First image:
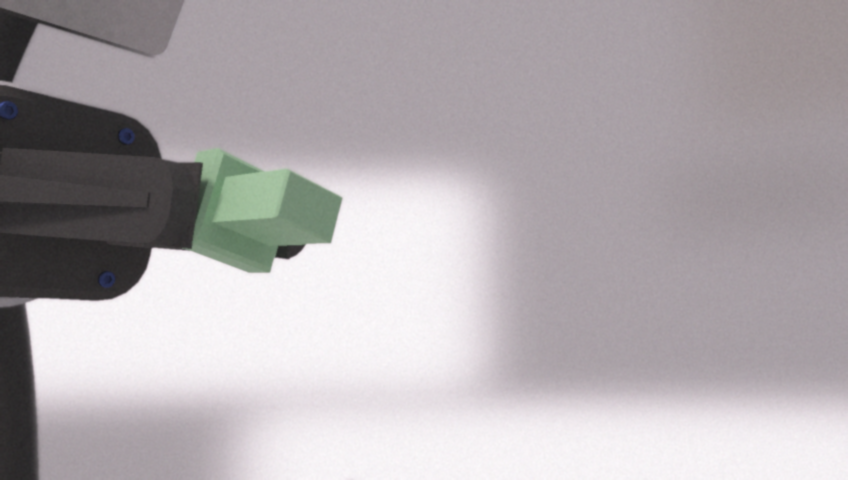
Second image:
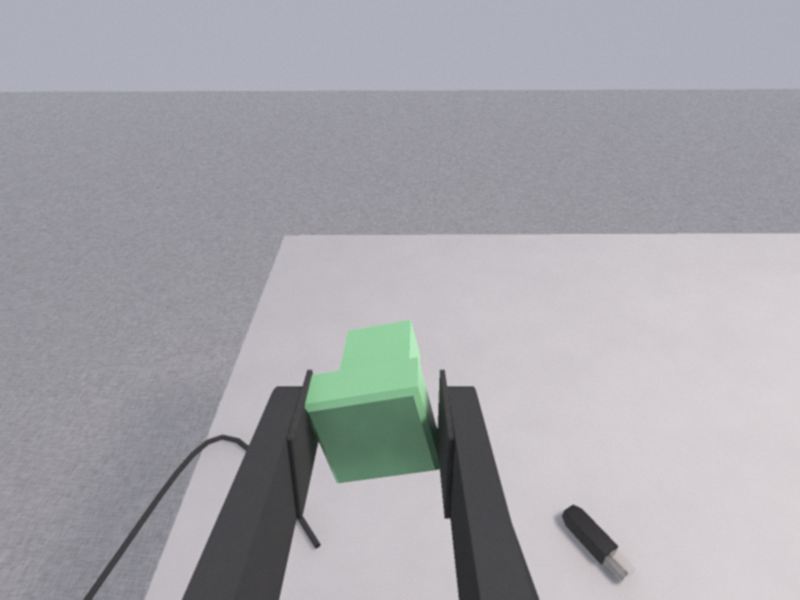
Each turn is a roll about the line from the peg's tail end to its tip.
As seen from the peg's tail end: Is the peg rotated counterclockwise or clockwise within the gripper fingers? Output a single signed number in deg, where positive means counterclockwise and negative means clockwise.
13
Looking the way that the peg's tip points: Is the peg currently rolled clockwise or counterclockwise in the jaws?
counterclockwise
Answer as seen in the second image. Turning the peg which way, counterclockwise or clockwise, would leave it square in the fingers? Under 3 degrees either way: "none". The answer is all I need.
clockwise
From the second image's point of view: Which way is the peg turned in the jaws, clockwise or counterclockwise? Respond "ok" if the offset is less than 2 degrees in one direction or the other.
counterclockwise
